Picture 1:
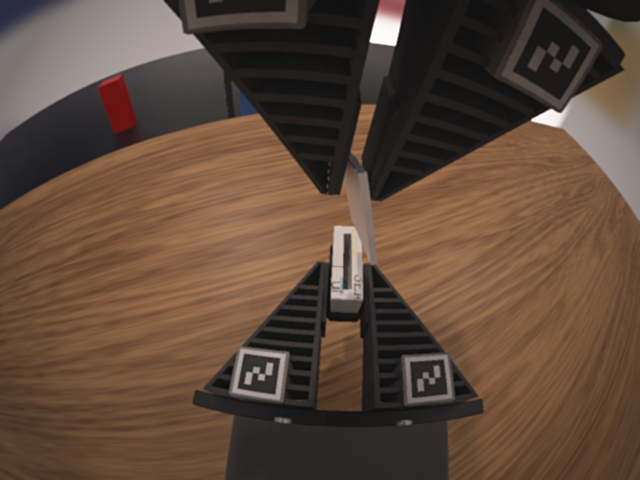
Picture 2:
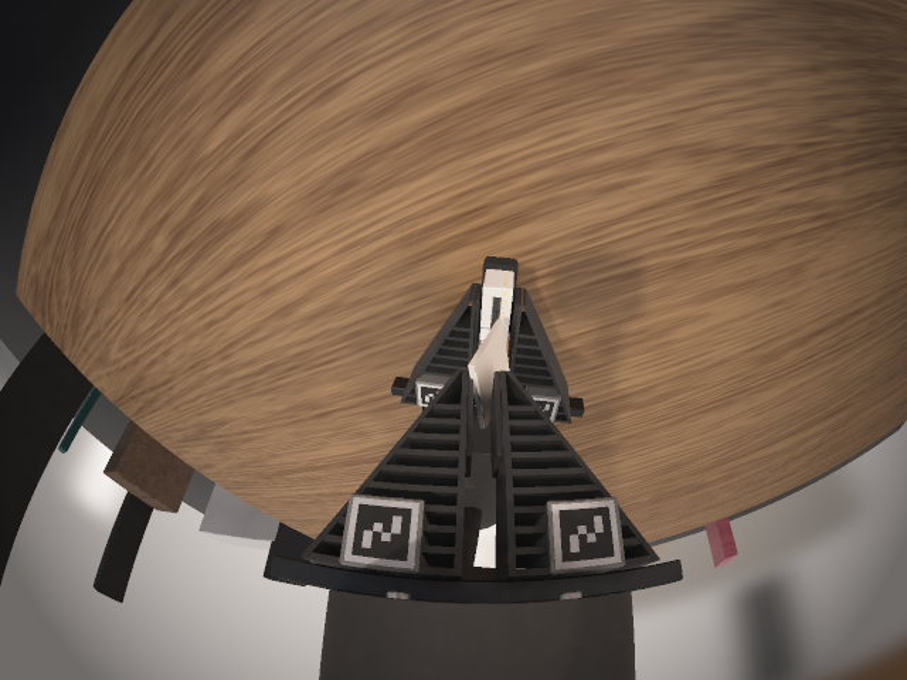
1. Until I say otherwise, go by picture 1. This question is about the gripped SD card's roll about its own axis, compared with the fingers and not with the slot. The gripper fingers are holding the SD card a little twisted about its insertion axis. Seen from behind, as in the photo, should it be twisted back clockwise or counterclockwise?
Clockwise
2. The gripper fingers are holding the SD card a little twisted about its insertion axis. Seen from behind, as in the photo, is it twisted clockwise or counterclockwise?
Counterclockwise
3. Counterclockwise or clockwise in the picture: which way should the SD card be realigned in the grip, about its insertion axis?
clockwise
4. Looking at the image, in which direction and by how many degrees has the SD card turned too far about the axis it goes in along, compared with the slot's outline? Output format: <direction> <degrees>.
counterclockwise 14
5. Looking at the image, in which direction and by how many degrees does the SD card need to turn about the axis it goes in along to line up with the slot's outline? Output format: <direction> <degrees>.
clockwise 14
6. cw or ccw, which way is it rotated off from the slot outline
ccw
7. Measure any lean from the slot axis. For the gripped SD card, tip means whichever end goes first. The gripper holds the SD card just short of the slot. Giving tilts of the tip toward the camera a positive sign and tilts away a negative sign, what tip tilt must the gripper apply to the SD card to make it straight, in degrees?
-9°
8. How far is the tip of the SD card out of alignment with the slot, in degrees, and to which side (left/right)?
14 degrees, right
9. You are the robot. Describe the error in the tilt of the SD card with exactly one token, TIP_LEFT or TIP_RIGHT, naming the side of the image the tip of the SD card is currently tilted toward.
TIP_RIGHT
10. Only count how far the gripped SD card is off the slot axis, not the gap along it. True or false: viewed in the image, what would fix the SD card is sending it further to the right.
False
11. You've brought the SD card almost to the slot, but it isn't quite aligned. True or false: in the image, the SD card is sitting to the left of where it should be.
False
